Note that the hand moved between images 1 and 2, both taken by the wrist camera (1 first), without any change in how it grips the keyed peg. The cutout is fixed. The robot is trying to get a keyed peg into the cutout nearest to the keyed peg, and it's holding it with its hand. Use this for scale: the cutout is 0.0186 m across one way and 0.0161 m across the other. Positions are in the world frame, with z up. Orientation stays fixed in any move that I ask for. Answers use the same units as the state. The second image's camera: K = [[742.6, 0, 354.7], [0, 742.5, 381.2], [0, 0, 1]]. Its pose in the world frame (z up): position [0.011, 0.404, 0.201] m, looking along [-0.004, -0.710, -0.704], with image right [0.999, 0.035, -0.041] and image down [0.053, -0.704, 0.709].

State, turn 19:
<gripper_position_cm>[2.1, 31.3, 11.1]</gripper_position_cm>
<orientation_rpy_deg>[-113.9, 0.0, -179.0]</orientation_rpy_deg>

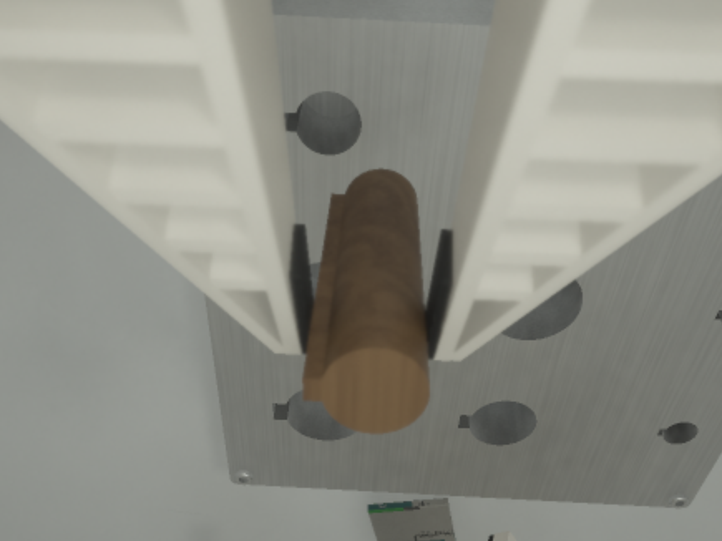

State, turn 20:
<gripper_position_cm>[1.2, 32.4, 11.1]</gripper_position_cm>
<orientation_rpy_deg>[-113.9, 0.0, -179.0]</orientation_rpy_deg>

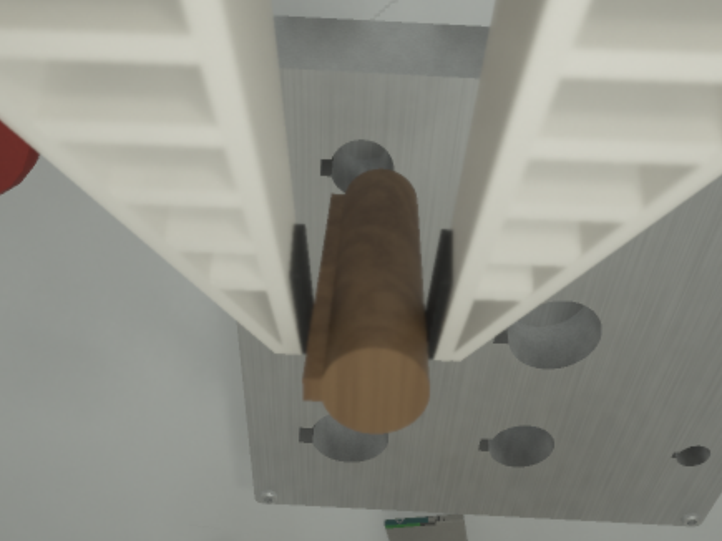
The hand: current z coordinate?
11.1
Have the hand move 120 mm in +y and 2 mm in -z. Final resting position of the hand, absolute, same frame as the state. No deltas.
[1.2, 44.4, 10.9]
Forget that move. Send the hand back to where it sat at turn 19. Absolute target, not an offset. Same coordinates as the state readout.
[2.1, 31.3, 11.1]
